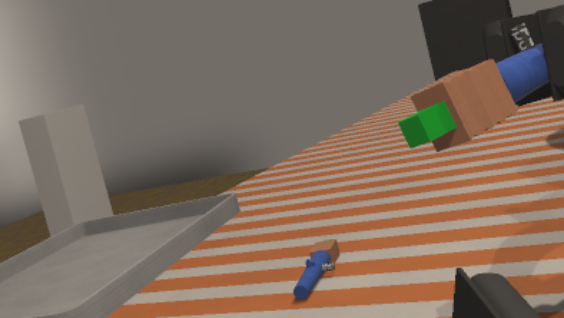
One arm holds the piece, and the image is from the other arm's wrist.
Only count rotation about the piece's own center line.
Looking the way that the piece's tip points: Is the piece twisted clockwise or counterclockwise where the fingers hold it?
clockwise
